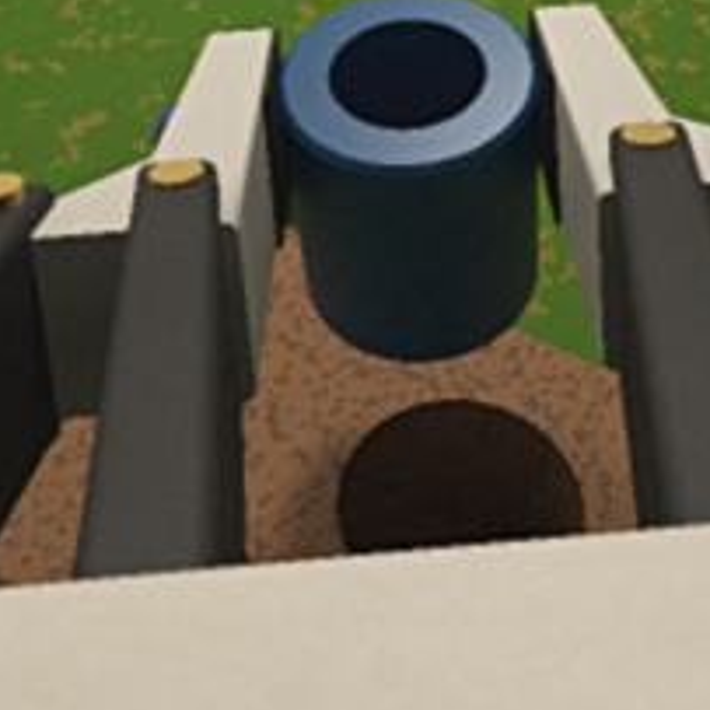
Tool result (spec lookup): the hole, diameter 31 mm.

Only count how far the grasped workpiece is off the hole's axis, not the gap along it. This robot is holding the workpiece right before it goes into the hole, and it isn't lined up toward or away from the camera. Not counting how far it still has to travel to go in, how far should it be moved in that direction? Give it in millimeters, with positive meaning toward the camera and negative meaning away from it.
+14 mm
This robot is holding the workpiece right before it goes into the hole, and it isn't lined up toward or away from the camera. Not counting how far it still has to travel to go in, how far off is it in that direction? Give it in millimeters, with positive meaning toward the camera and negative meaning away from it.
-14 mm
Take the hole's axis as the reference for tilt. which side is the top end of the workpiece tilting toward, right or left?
left
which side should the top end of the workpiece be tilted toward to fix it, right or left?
right
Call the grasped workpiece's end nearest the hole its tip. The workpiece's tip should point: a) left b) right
a
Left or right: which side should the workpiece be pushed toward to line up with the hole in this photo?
right
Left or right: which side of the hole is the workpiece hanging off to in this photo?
left
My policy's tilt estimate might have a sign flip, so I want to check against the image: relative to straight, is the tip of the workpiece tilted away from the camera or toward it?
The tip is tilted away from the camera.
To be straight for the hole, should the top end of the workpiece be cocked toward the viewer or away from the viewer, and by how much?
Away from the viewer, 4°
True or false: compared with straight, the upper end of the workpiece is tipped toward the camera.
True
